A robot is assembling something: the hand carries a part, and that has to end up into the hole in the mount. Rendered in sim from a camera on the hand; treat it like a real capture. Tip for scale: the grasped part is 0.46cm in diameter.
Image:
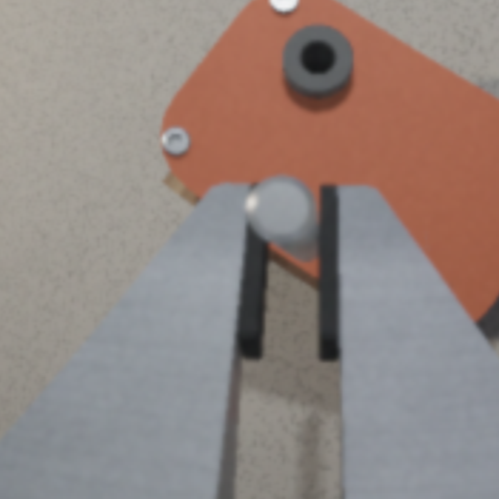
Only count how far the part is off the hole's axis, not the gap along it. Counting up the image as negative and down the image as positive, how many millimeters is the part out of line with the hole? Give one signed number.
+32.6 mm
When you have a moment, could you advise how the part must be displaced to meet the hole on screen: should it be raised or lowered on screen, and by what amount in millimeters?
Raised, 32.6 mm
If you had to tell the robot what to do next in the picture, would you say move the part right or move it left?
I'd say move it right.
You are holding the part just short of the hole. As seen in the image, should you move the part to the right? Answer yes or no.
Yes
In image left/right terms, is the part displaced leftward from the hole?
Yes
